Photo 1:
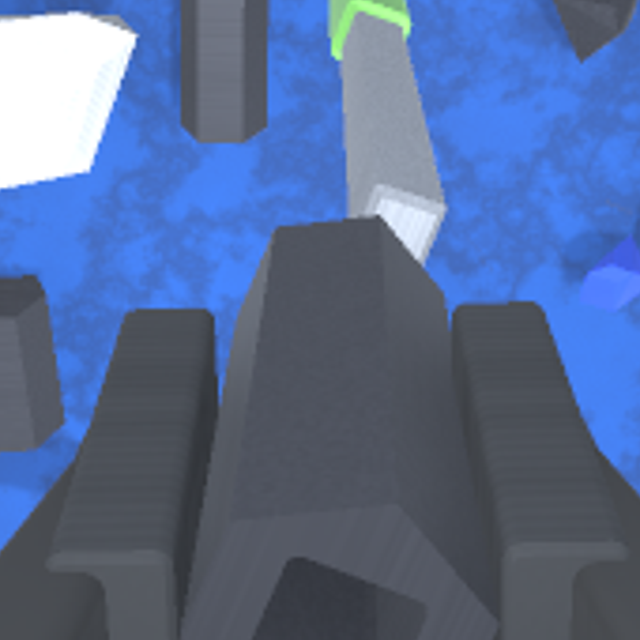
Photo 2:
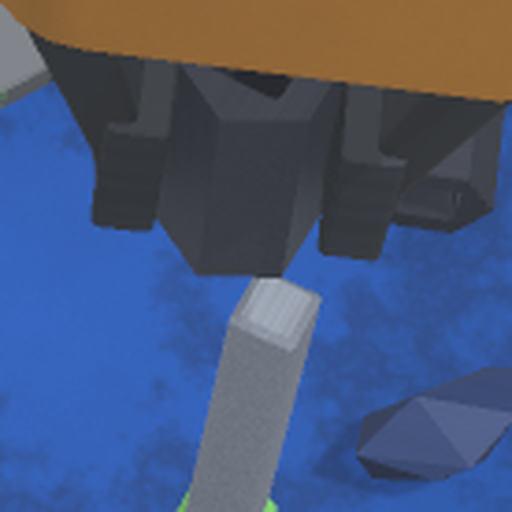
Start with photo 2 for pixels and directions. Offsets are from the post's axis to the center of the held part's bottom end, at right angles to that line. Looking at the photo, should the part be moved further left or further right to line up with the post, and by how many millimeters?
Further right, 8 mm
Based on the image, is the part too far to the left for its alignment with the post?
Yes
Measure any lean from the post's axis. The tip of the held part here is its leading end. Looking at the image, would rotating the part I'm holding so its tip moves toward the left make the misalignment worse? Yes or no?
No
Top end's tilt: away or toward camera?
away
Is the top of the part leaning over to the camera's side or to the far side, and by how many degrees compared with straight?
To the far side, 2 degrees.
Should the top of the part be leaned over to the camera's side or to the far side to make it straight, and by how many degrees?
To the camera's side, 2 degrees.
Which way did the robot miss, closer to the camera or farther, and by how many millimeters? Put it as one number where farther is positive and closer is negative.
+2 mm
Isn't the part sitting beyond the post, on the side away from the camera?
Yes
